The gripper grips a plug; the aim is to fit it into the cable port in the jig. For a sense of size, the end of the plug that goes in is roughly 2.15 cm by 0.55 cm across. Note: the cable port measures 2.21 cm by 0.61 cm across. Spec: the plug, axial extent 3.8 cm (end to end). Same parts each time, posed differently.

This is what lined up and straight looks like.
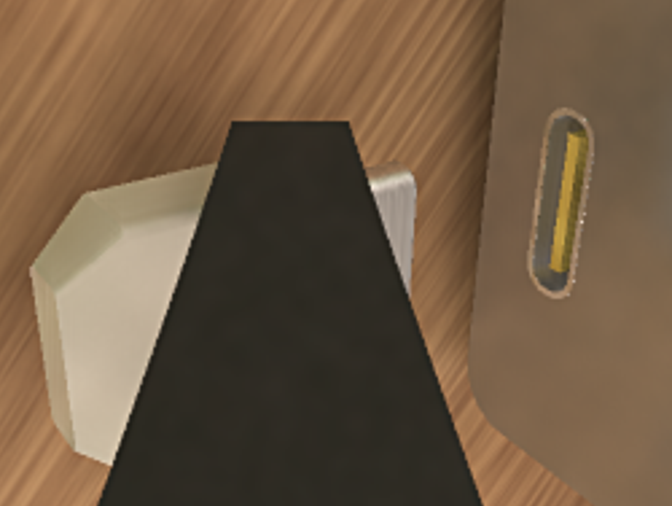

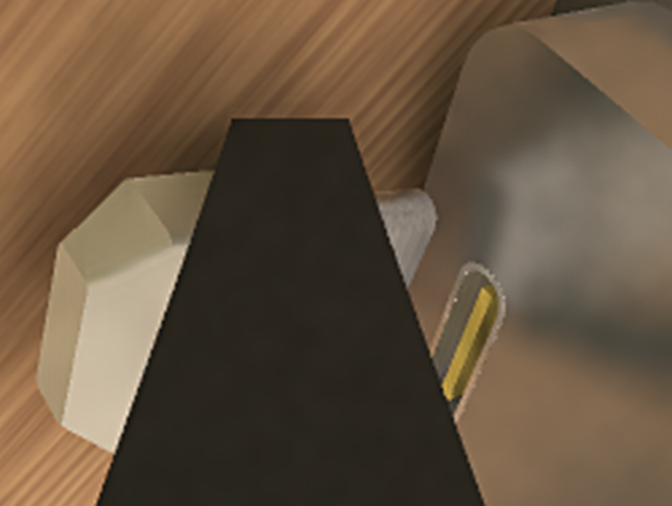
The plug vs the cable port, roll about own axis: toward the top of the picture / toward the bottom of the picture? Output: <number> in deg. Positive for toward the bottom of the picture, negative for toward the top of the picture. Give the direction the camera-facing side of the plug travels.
-2

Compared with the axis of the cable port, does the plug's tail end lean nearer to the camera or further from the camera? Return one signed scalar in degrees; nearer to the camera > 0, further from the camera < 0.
7

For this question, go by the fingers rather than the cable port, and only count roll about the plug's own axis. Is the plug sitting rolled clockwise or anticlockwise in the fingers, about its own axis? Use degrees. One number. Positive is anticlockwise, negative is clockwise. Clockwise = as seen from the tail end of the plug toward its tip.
-16

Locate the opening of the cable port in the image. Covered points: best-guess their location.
(459, 348)

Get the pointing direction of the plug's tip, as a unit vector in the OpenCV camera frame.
[0.82, -0.16, 0.55]

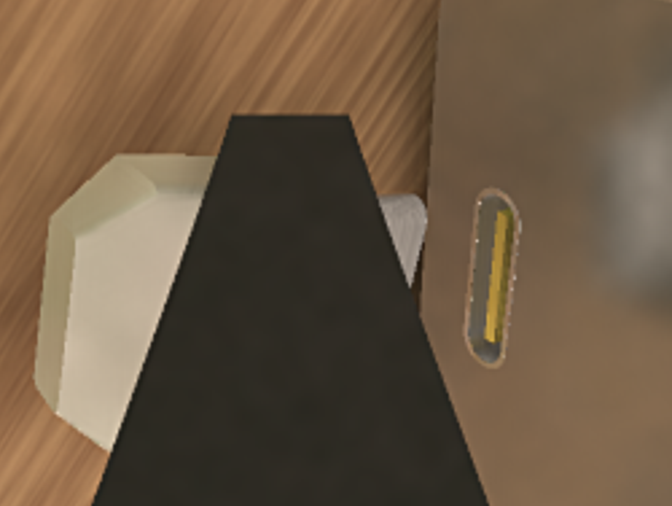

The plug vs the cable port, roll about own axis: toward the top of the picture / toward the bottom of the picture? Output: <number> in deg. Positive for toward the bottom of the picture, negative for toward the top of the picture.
1

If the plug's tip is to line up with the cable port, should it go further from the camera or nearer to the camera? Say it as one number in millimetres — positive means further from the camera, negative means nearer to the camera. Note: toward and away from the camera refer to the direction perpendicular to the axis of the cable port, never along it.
4.8

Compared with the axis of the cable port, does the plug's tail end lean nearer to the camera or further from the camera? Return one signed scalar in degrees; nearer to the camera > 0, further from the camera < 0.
7

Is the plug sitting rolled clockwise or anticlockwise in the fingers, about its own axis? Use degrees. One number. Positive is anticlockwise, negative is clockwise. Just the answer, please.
0

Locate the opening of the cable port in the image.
(490, 281)

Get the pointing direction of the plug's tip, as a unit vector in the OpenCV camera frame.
[0.83, -0.07, 0.55]

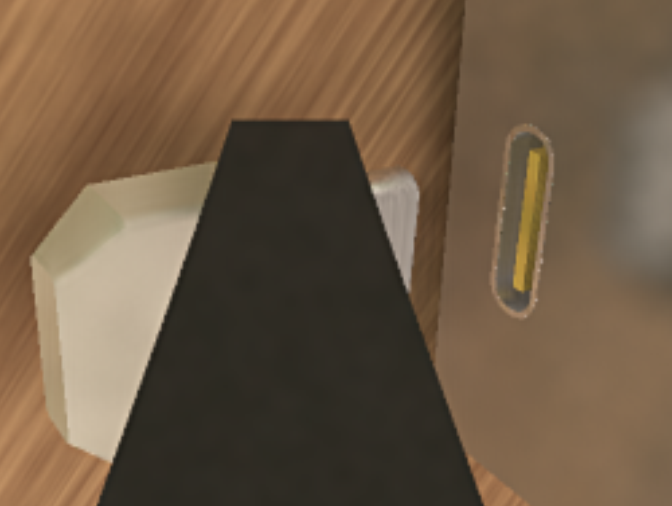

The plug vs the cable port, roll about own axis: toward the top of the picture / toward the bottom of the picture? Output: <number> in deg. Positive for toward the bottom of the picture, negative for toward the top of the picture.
0

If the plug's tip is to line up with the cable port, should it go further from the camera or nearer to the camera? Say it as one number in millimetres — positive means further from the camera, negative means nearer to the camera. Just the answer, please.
-0.2

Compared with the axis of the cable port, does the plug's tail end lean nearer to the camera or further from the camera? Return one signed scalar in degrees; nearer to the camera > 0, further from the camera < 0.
0

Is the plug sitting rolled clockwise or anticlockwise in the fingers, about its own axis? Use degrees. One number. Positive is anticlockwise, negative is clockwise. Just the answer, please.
0

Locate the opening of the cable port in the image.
(520, 225)

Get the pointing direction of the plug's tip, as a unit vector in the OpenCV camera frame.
[0.86, -0.23, 0.46]

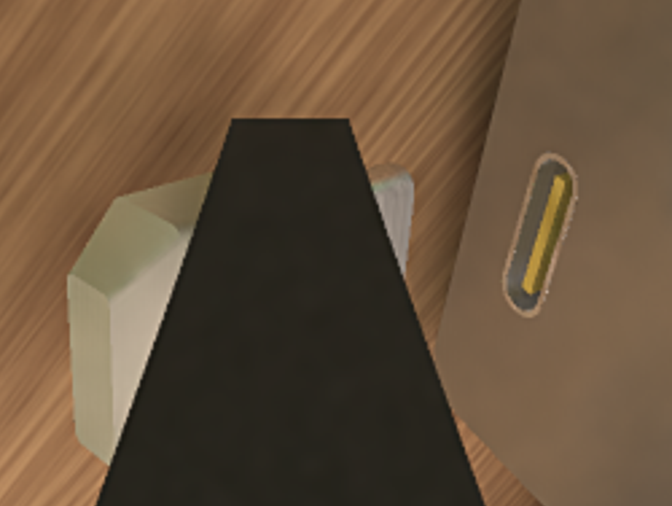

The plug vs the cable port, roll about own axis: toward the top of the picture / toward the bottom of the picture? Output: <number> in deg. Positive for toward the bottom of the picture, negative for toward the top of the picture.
-11

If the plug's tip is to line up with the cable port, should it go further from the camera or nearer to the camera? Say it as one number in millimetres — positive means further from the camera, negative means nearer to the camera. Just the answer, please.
6.0

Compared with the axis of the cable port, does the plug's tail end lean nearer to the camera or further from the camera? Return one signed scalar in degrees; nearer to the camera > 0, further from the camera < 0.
12

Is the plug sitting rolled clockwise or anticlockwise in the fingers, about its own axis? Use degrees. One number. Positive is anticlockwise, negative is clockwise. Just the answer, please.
0

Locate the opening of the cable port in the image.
(537, 238)

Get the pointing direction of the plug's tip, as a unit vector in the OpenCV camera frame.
[0.72, -0.29, 0.63]

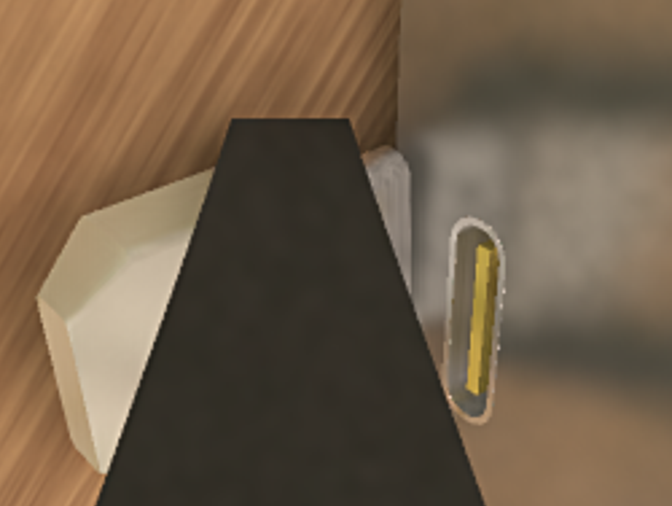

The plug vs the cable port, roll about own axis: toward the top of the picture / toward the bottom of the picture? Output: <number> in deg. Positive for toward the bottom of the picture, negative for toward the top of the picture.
0

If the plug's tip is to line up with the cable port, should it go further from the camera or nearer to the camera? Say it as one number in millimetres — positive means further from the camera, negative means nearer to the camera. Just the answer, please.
-5.8

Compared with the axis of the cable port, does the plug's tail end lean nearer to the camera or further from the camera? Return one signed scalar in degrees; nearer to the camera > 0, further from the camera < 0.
-1

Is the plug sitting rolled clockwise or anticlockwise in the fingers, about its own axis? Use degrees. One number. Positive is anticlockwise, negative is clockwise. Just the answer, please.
0

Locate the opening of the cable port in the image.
(471, 325)

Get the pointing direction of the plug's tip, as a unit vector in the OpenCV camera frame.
[0.81, -0.37, 0.46]

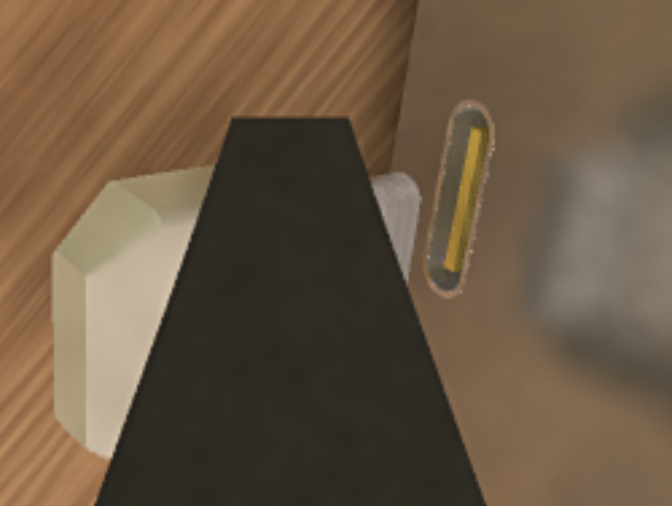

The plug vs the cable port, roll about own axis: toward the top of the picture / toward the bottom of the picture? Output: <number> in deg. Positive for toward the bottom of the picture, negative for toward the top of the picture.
0

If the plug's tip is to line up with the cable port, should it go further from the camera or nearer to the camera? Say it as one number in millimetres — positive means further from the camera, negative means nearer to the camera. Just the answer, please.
1.4

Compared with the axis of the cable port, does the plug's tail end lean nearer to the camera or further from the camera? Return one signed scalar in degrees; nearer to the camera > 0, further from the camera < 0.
4

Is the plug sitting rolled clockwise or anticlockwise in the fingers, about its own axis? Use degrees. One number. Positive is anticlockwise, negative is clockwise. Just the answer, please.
-1

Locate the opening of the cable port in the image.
(457, 202)

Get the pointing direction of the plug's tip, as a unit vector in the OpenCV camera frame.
[0.79, -0.21, 0.58]

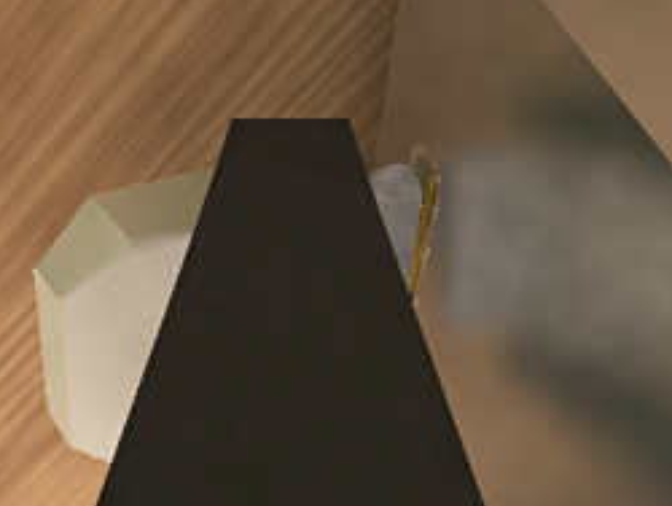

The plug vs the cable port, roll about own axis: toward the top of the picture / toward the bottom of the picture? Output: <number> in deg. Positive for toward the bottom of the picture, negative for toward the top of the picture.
-11

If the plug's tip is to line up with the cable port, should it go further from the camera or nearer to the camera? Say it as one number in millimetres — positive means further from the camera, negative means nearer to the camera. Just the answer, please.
1.6

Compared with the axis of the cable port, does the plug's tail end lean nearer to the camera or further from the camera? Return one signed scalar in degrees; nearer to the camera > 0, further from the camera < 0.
14

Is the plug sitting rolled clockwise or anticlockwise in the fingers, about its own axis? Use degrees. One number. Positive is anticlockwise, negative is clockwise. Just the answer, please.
-7

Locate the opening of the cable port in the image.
(413, 237)

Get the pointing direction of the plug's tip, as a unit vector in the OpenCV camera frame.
[0.85, -0.27, 0.45]
